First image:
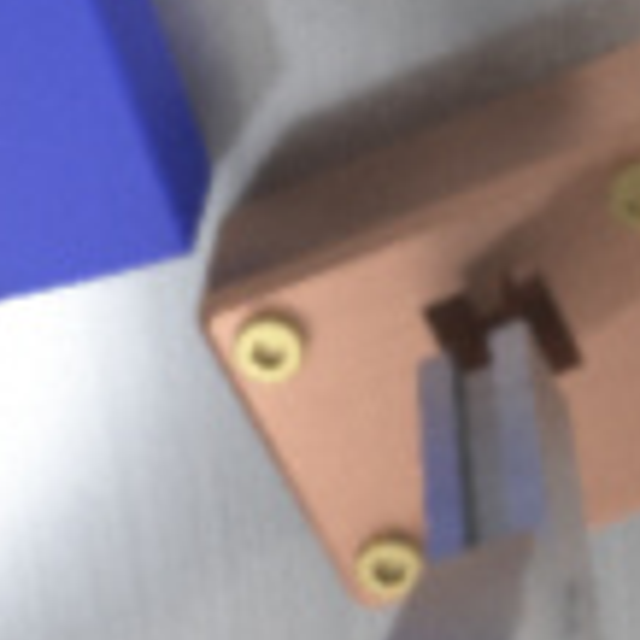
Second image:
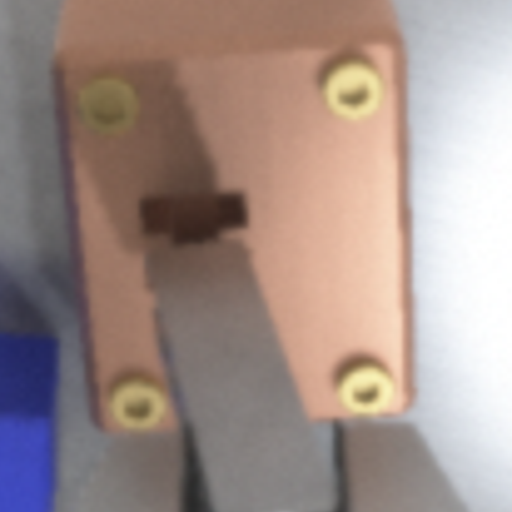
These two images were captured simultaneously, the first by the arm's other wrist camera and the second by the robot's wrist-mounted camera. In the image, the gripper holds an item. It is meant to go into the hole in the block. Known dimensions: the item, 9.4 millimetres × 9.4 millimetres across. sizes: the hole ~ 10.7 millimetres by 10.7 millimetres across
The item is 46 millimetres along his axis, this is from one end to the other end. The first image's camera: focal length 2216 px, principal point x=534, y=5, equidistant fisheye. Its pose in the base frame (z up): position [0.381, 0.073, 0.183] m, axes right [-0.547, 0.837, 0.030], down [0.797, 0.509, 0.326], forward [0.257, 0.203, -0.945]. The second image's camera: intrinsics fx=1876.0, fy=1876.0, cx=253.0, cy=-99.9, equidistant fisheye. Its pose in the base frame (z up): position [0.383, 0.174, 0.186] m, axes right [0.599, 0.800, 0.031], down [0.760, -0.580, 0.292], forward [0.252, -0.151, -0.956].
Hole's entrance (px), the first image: x=502, y=336
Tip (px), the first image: x=492, y=379
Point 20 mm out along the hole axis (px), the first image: x=507, y=459
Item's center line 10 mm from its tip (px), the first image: x=500, y=455
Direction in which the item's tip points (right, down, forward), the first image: [-0.07, -0.45, 0.89]
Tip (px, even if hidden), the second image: x=197, y=282
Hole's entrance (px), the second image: x=196, y=242
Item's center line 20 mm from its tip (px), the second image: x=229, y=389
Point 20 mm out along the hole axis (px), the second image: x=196, y=343
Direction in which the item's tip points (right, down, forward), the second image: [-0.17, -0.29, 0.94]
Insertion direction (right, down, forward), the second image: [-0.03, -0.29, 0.96]
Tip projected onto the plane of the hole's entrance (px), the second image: x=196, y=251
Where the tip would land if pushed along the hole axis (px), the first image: x=491, y=341
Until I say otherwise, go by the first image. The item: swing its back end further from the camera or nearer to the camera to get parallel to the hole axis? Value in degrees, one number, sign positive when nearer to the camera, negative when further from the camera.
+8
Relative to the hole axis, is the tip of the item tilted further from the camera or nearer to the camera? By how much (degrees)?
Nearer, 8 degrees
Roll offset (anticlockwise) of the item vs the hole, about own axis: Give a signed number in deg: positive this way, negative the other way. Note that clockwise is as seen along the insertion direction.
0
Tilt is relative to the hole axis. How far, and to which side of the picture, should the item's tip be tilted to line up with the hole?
2° to the right
